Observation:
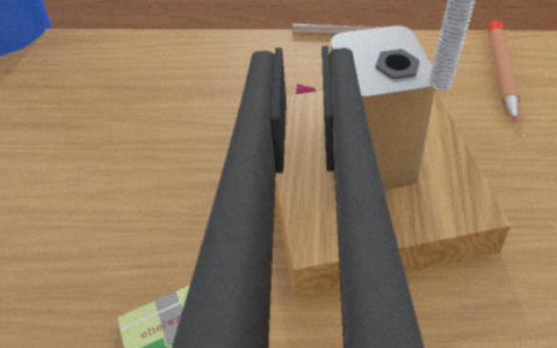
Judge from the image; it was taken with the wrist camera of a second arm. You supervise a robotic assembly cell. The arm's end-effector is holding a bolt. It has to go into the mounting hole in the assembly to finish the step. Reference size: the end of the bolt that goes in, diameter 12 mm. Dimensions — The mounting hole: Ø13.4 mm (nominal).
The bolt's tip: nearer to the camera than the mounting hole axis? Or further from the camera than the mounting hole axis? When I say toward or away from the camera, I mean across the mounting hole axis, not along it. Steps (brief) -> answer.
Lower end at (439, 83), mounting hole at (397, 62)
Gap along the axis ≈ 1.0 mm
Pushed straight in, it lands at (439, 84)
Its miss has a component of 15.6 px nearer to the camera
Scale that way ≈ 1.31 px/mm
Offset = 15.6 / 1.31 = 11.9 mm
Answer: Nearer

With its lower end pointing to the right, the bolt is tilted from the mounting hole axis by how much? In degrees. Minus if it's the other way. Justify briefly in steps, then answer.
Lower end at (439, 83)
30 mm back along its center line: (453, 30)
If it were straight, that would be at (449, 35)
The difference has a component of 4.1 px to the right
At about 2.22 px/mm, that's 4.1 / 2.22 = 1.8 mm
Its upper end leans asin(1.8 / 30) = 3° that way, so its lower end points to the left
Answer: -3

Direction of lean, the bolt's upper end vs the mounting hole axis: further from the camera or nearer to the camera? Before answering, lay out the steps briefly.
If it were straight, the bolt would be seen about 48° from end-on
It's seen about 57° from end-on
Its upper end leans 57 - 48 = 9° further from the camera, so its lower end points nearer to the camera
Answer: Further
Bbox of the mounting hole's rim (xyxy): [384, 53, 410, 70]
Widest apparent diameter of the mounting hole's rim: 26 px
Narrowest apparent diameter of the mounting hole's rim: 17 px
